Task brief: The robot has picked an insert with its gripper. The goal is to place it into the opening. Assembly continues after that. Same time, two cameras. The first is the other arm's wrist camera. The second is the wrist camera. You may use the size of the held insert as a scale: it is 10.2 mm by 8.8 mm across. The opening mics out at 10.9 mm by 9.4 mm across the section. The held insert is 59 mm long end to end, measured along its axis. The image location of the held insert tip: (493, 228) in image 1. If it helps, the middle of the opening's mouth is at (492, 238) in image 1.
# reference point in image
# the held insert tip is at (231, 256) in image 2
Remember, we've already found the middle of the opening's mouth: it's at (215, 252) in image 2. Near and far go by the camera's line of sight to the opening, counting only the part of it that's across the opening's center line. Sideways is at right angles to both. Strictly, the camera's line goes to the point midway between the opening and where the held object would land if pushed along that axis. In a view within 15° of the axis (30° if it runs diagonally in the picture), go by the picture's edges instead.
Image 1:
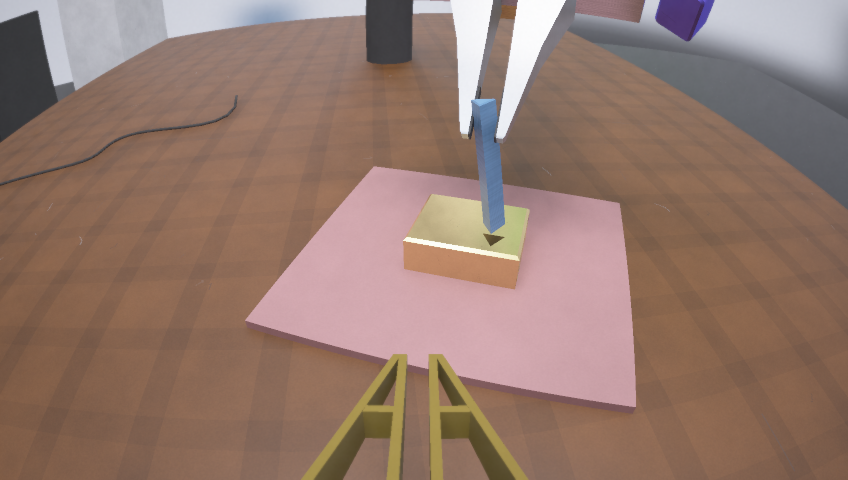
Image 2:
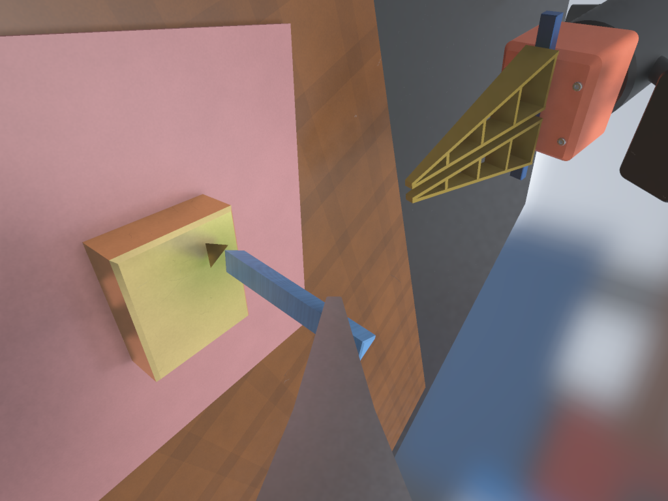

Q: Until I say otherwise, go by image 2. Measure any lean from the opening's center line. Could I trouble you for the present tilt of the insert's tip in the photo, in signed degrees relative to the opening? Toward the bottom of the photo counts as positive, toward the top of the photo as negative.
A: -6°
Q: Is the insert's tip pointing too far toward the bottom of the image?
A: No
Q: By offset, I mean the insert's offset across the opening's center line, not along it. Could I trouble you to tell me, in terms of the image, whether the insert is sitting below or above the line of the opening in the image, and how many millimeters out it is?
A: Above, 1.1 mm
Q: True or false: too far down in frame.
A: False
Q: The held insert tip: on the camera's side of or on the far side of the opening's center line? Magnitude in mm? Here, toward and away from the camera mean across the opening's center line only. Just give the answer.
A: Far side, 1.2 mm
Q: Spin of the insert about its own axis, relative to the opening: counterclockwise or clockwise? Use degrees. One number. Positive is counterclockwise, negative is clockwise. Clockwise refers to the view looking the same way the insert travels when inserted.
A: 0
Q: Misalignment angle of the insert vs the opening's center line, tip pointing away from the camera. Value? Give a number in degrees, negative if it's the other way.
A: -6
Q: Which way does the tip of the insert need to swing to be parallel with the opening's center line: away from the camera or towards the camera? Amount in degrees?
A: Away, 6°
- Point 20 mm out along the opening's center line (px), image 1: (496, 201)
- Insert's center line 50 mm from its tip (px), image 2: (341, 330)
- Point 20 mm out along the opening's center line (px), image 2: (252, 271)
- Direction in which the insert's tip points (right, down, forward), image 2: [-0.79, -0.45, 0.42]
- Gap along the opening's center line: 7.0 mm
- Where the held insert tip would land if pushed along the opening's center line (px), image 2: (218, 250)
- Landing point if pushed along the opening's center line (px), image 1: (491, 240)
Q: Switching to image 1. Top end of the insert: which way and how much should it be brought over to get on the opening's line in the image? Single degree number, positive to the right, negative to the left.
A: 9°
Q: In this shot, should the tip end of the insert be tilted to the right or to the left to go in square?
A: It should be tilted to the left.
